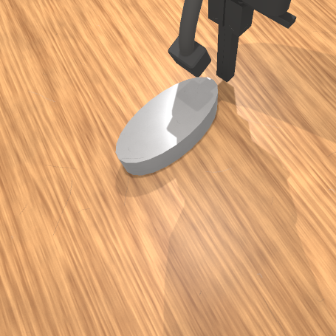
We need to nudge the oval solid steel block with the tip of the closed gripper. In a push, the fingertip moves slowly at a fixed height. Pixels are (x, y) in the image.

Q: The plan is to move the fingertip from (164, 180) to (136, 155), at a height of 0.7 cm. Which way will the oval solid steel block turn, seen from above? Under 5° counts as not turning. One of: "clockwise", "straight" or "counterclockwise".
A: clockwise
